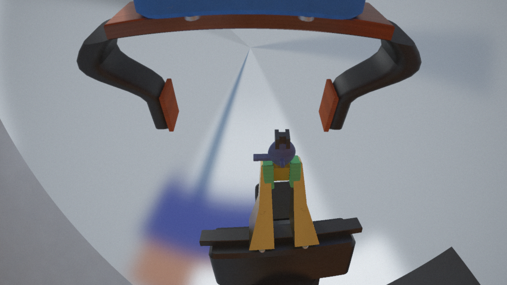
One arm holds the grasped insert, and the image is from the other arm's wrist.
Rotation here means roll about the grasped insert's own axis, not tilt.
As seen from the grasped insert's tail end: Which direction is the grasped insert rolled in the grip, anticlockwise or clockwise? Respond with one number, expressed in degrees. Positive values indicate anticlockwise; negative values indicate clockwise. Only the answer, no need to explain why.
3
